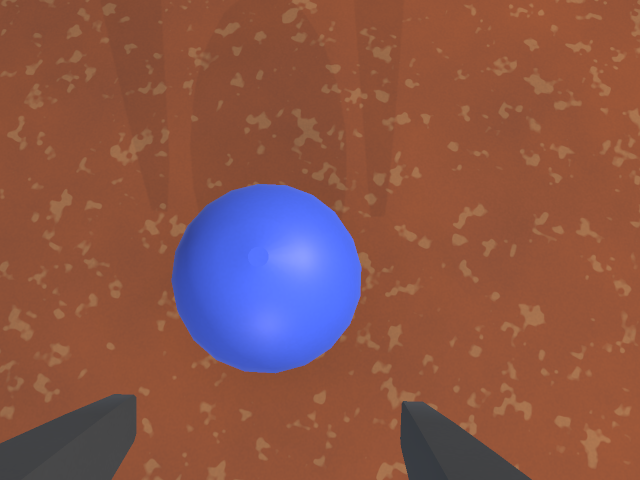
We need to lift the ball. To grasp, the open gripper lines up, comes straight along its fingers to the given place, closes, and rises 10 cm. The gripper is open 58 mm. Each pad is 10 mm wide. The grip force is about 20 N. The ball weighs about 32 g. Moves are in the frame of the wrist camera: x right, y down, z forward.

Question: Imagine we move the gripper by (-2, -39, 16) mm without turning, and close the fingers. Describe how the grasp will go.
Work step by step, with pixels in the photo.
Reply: Open fingertips: (150, 237) and (381, 242)
Their height above the table: 27 mm
Way in: clear.
The fingers overlap it by 23 mm from their tips.
Width at the pads: 45 mm
Once gripped, the pads press on it about 15° from head-on.
Weight: about 32 g
Center of mass: (268, 277)
The pads can hold that.
Answer: It's held firmly, and lifts cleanly.
